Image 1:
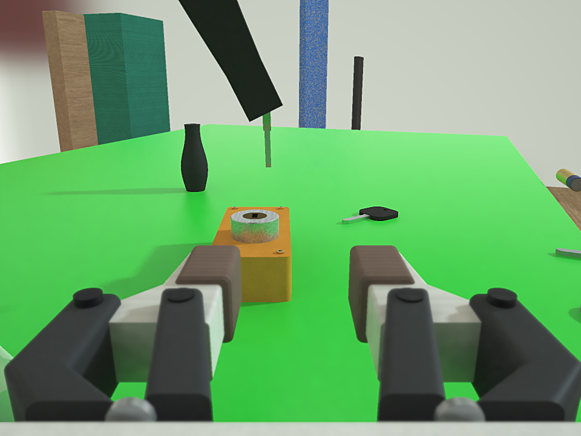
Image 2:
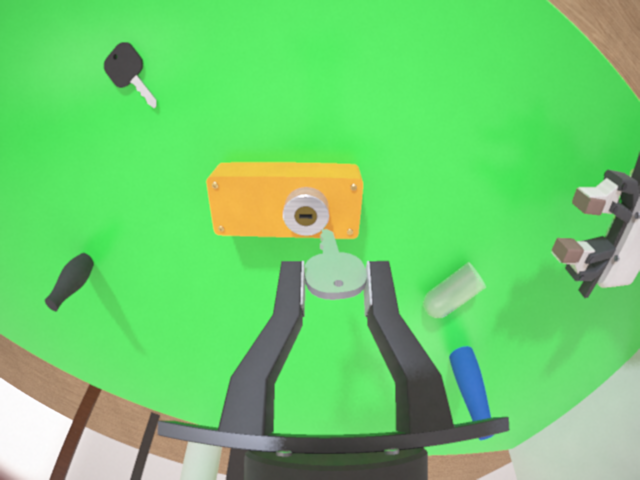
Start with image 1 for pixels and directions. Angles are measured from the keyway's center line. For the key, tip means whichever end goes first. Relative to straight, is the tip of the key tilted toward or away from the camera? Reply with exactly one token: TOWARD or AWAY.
AWAY
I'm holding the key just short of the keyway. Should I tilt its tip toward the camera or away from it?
Toward the camera.
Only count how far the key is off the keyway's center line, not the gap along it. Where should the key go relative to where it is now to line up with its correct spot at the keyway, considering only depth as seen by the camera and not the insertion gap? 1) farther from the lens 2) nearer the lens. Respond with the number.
1
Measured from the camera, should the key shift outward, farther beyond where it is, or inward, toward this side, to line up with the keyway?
Outward
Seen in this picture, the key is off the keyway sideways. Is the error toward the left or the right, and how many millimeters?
Toward the right, 7.6 mm
